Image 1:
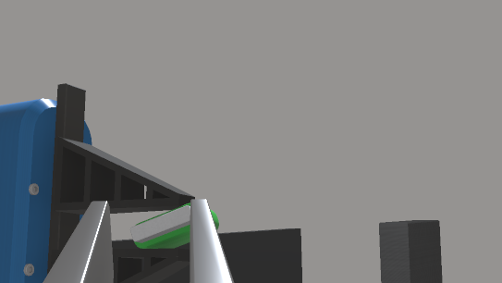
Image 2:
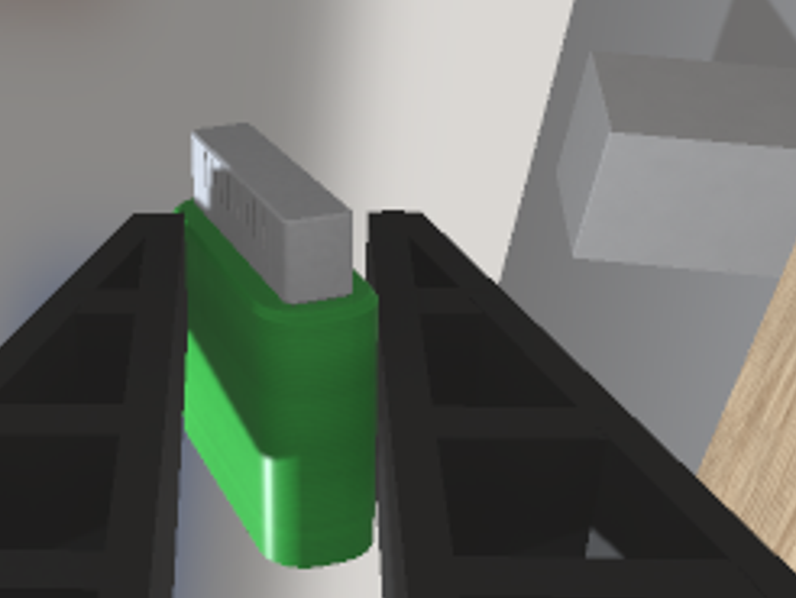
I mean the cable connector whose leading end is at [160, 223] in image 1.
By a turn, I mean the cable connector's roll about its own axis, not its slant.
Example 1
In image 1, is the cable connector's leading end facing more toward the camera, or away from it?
toward
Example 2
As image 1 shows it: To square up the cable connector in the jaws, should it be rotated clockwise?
yes
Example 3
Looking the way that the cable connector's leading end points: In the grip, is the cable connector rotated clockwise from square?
yes
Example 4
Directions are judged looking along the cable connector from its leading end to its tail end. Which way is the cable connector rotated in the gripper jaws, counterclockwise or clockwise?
counterclockwise
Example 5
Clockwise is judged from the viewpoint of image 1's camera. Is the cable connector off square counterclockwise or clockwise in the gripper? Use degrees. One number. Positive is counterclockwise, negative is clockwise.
20
